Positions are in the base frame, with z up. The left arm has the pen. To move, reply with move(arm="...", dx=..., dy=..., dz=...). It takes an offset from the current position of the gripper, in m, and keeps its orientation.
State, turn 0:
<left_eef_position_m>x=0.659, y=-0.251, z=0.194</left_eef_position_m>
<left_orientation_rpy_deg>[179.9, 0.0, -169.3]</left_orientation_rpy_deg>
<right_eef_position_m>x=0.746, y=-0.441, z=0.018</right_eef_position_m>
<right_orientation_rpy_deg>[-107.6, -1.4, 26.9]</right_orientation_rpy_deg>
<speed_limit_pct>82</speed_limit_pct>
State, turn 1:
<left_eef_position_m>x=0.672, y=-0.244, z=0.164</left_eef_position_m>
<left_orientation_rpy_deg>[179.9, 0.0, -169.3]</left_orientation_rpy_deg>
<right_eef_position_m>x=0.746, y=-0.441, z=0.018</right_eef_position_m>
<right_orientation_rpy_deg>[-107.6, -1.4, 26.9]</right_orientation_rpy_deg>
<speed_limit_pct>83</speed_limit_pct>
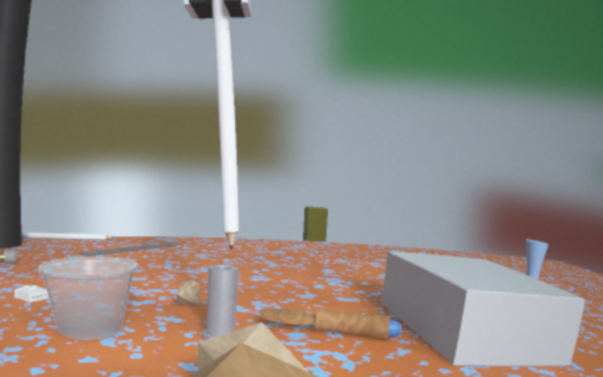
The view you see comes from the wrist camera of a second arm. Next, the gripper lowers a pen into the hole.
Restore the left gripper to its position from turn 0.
move(arm="left", dx=-0.013, dy=-0.007, dz=0.030)
